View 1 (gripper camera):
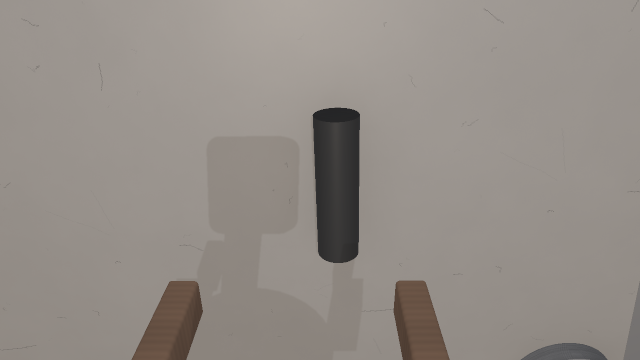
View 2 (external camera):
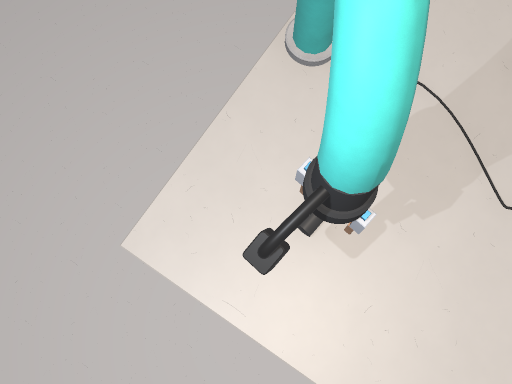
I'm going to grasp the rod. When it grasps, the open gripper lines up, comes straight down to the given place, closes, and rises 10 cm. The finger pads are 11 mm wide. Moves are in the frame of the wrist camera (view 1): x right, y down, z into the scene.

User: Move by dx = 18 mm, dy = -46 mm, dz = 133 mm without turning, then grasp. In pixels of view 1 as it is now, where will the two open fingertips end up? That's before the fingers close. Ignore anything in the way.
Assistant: (285, 168) and (387, 168)

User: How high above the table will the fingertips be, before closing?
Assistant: 26 mm

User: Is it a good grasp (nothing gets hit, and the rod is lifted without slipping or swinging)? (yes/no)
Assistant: no
